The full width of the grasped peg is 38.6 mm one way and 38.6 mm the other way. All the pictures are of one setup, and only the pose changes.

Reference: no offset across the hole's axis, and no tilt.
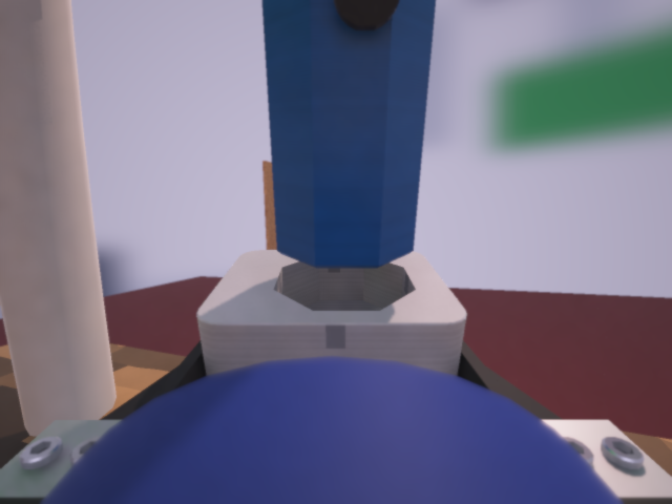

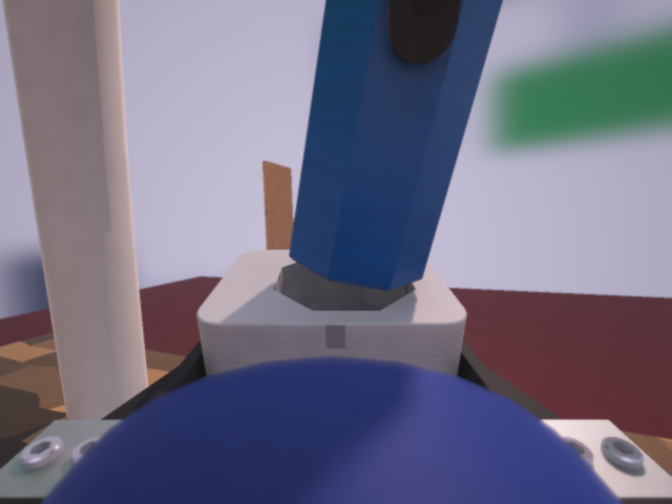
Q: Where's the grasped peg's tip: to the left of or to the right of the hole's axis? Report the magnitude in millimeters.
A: 3 mm right

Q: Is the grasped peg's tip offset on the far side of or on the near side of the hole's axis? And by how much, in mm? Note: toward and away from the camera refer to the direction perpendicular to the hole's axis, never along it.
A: 1 mm to the near side
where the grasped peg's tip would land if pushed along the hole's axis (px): x=353, y=279

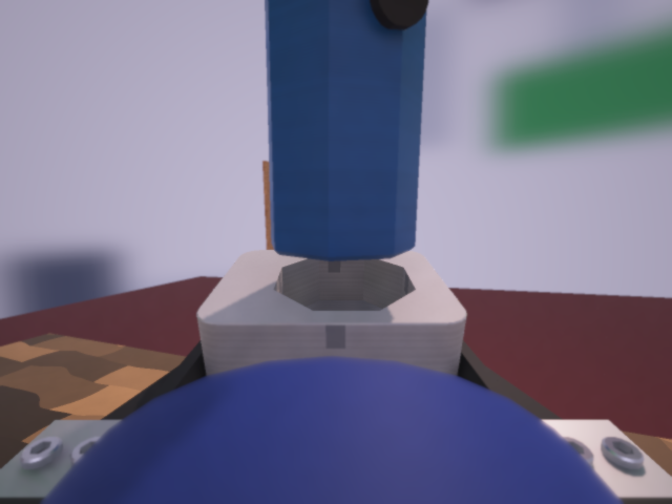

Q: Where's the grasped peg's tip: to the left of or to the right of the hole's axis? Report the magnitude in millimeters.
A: 1 mm left

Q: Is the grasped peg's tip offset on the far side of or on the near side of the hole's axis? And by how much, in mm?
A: 6 mm to the near side
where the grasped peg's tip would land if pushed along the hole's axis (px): x=340, y=285

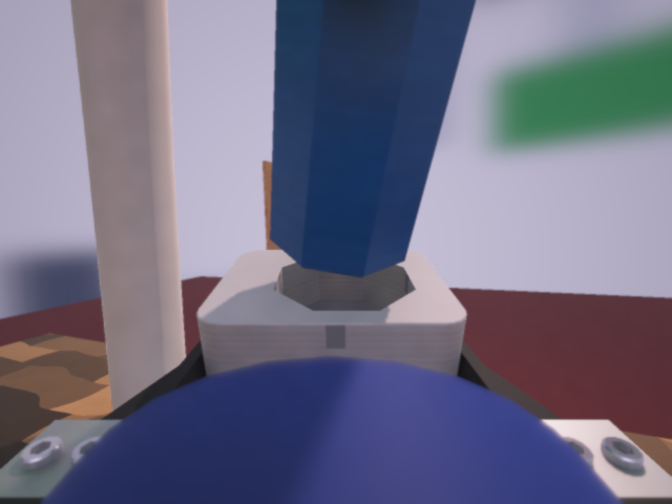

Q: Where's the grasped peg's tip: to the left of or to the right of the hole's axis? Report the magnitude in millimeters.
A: 2 mm left

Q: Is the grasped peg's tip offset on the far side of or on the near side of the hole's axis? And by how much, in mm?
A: 0 mm
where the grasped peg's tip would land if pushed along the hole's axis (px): x=338, y=277

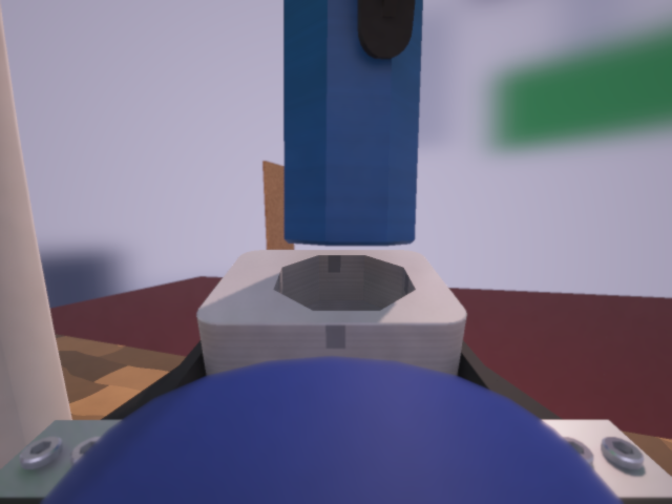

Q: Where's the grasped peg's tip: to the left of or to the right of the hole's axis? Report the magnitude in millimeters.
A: 1 mm right

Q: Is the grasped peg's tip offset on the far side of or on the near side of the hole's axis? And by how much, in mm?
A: 4 mm to the far side
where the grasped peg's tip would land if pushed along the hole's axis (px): x=346, y=273

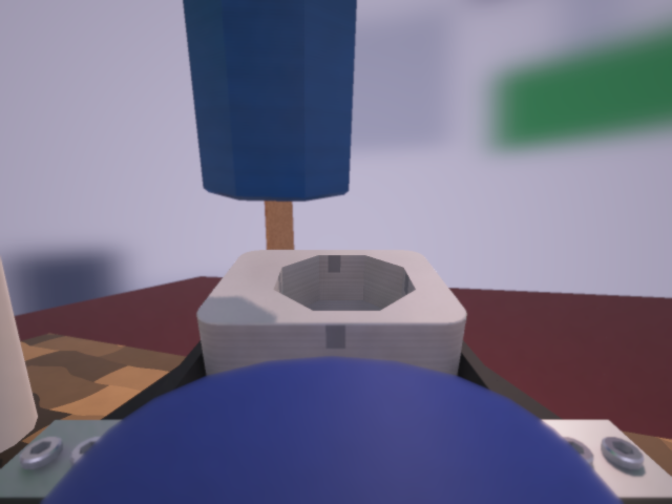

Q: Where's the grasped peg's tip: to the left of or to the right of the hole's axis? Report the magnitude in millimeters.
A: 19 mm left

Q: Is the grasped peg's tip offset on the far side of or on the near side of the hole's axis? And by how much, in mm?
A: 1 mm to the far side
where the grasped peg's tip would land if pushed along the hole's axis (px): x=284, y=277

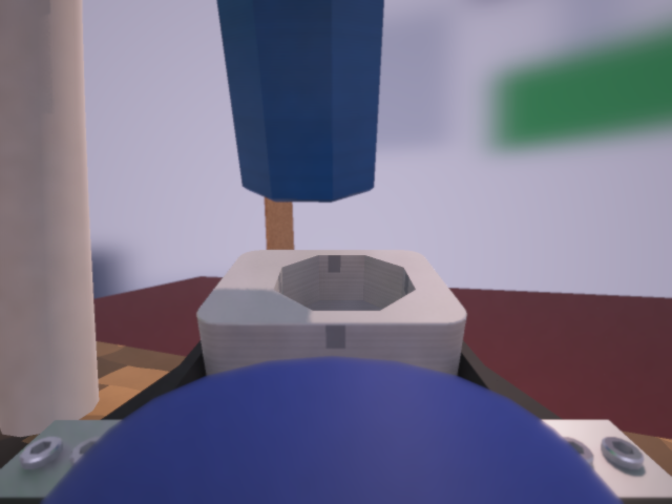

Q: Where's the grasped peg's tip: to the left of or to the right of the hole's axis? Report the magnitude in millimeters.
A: 10 mm left

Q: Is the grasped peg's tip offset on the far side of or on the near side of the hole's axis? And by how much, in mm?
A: 9 mm to the far side
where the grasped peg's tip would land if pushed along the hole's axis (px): x=312, y=267

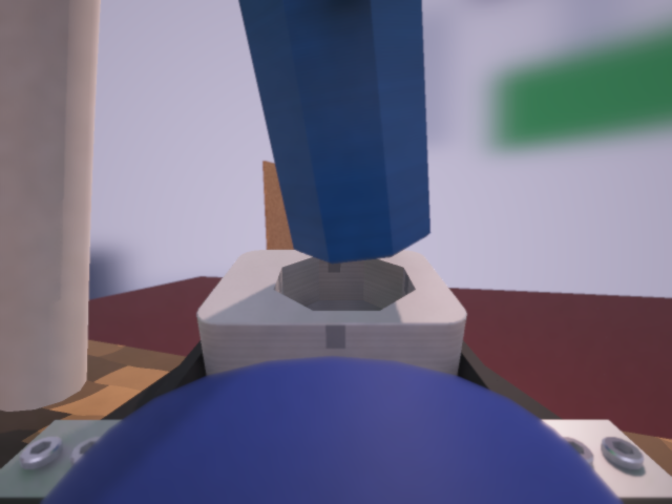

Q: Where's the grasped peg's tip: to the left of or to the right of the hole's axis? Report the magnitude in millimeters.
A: 5 mm right

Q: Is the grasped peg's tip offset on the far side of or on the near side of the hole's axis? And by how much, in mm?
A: 1 mm to the far side
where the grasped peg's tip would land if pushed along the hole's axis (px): x=359, y=277
